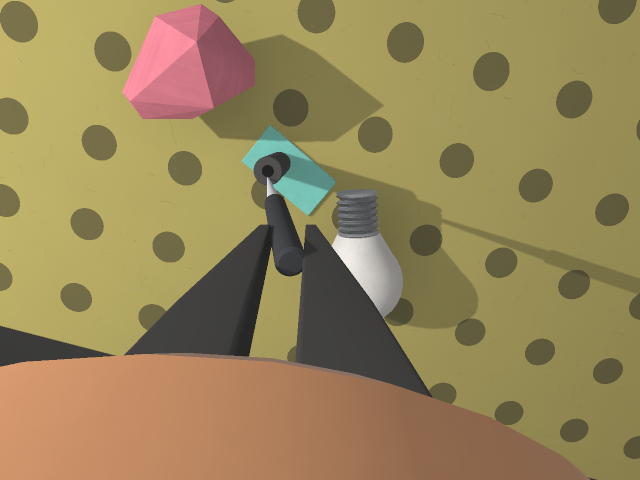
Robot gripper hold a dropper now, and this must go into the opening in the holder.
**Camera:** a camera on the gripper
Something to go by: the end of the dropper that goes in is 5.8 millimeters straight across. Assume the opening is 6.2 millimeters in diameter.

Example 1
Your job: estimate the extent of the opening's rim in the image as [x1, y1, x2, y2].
[261, 164, 273, 177]
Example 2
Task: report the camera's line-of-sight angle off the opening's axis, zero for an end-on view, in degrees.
9
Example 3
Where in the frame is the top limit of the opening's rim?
(267, 164)
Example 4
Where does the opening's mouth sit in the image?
(267, 171)
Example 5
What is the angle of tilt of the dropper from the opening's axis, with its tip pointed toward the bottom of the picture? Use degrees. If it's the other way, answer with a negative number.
-5
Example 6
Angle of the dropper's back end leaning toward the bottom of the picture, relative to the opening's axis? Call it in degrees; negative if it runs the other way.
+5
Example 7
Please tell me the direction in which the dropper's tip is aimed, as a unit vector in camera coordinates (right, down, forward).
[-0.18, -0.34, 0.92]
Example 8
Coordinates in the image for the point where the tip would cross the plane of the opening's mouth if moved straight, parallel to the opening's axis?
(268, 178)
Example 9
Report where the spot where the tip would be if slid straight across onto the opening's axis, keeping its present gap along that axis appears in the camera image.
(267, 171)
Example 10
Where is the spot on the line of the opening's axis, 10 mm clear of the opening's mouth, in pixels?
(265, 172)
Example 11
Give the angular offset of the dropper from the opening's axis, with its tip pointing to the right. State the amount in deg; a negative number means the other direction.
-10
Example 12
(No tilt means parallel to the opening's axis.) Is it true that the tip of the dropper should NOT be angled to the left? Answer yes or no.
yes
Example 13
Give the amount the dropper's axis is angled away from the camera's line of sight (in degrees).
11
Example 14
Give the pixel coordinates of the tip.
(267, 178)
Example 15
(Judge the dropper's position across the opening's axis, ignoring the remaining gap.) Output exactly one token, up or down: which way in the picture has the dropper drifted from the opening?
down
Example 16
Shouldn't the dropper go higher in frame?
Yes
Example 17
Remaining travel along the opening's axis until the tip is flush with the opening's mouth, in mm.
Unclear when looking along the axis: probably 0 to 13 mm. A side view would settle it.
